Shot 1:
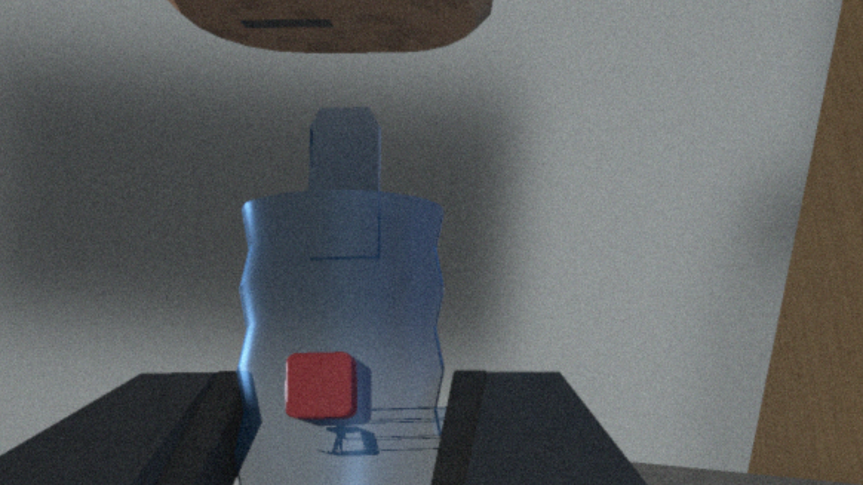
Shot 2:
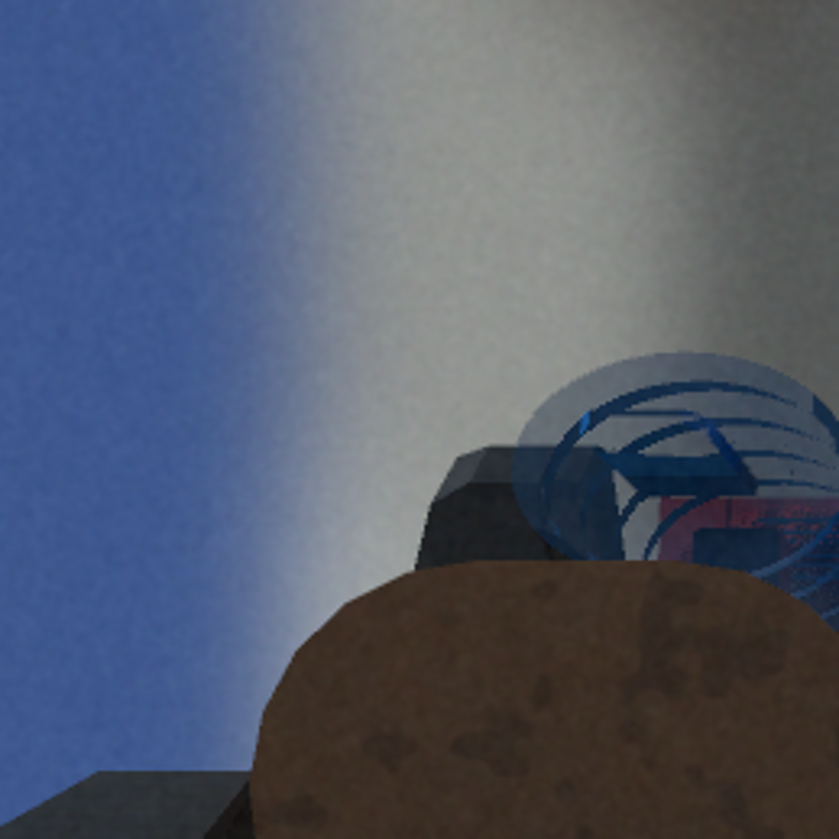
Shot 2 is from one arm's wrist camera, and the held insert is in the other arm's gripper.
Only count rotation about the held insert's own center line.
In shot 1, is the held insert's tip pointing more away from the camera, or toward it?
Away
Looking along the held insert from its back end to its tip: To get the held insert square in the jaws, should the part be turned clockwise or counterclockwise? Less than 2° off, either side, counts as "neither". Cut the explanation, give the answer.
neither
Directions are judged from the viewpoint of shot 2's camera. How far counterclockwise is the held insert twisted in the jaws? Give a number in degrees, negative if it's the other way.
0
